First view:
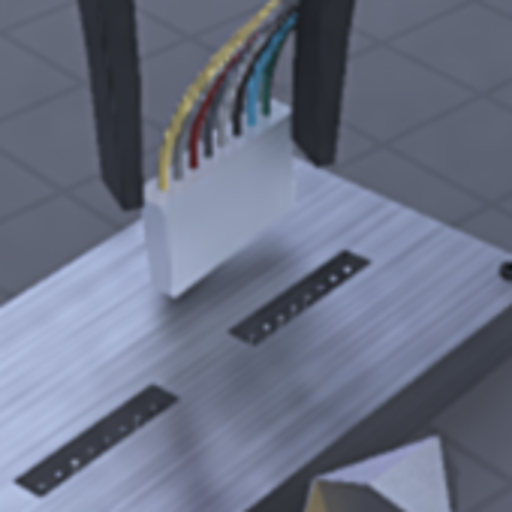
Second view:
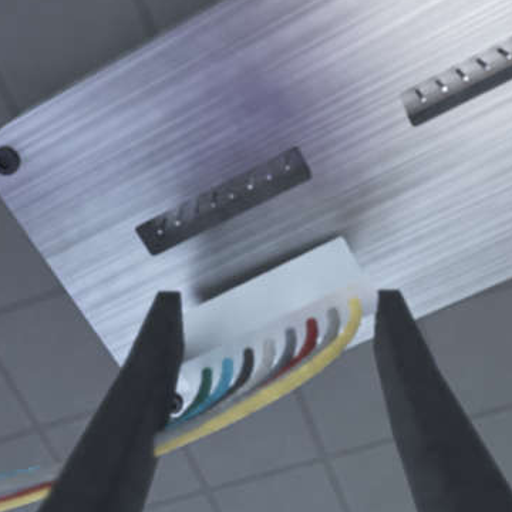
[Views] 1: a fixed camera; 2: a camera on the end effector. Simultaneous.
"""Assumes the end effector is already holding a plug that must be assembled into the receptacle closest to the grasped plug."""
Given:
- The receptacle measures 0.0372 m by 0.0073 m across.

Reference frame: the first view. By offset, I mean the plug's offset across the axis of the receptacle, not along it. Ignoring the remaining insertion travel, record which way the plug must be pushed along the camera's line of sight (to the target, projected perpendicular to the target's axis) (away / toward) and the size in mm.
Toward, 11.8 mm
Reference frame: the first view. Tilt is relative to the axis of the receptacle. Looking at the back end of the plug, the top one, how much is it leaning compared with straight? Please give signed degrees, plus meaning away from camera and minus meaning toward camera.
-5°
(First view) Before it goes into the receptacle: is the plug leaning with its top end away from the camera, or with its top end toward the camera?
toward
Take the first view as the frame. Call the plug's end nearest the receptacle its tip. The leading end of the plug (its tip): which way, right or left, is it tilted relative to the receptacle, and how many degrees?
Right, 5°
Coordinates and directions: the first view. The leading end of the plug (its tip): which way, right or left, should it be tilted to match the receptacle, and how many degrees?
Left, 5°
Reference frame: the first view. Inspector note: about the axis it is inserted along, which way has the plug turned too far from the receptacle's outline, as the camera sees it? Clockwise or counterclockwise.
clockwise
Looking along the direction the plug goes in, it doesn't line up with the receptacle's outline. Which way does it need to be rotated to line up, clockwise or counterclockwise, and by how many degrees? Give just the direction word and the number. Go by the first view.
counterclockwise 2
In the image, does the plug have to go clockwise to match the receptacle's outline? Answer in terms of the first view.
No.
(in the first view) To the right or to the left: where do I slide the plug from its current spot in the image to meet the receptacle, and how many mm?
To the right, 15.2 mm
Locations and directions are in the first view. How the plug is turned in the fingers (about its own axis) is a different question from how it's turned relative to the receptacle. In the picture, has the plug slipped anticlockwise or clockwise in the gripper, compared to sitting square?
anticlockwise
